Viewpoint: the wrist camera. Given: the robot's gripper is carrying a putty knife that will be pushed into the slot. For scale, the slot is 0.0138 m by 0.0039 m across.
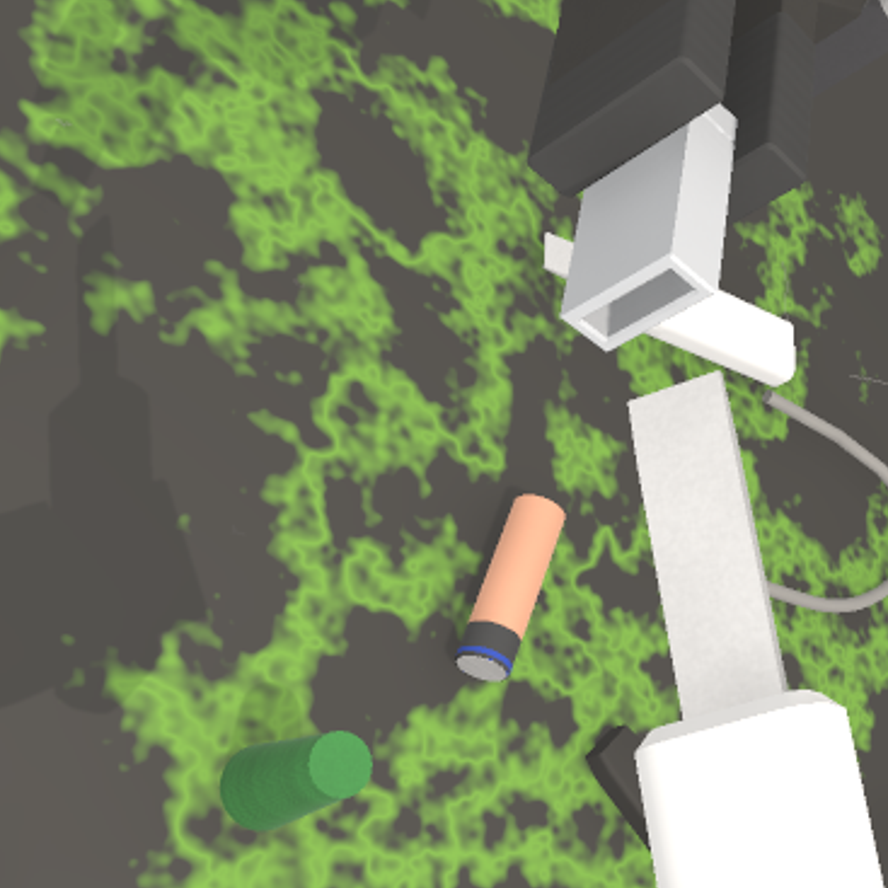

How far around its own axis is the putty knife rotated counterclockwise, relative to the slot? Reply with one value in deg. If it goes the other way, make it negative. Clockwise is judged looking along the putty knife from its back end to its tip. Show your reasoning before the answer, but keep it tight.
Across its tip, its midline runs from (629, 402) to (720, 371)
Matched to the slot, that would run from (638, 406) to (712, 367)
So it's rolled about 17° clockwise
Final answer: -17
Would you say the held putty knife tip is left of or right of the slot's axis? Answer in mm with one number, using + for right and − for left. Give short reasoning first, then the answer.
Tip at (674, 387), slot at (637, 307)
Gap along the axis ≈ 4.3 mm
Pushed straight in, it lands at (678, 358)
Its miss has a component of 47.7 px right
Scale that way ≈ 8.89 px/mm
Offset = 47.7 / 8.89 = 5.4 mm
Final answer: +5.4
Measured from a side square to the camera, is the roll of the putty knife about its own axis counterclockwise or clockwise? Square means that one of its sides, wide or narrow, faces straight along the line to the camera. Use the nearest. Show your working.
Across its tip, its midline runs from (629, 402) to (720, 371)
Square to the camera, that would run from (624, 396) to (724, 378)
So it's rolled about 21° counterclockwise
Final answer: Counterclockwise
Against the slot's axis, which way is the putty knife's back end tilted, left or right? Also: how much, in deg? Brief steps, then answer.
Tip at (674, 387)
50 mm back along its center line: (757, 818)
If it were straight, that would be at (622, 794)
The difference has a component of 144.7 px right
At about 9.99 px/mm, that's 144.7 / 9.99 = 14.5 mm
Its back end leans asin(14.5 / 50) = 17° that way, so its tip points left
Final answer: Right, 17 degrees
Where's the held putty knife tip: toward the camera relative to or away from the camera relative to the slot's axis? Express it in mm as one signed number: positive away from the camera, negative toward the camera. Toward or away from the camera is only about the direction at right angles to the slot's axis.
+7.6
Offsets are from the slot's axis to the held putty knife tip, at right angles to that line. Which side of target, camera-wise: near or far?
Far.
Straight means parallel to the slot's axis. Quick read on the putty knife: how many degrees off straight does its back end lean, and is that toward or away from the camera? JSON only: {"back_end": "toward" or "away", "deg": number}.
{"back_end": "away", "deg": 14}
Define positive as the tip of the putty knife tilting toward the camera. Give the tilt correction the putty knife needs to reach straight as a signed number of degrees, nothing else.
-14
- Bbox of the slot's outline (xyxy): [581, 271, 694, 340]
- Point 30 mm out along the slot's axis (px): (603, 531)
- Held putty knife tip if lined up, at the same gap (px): (632, 336)
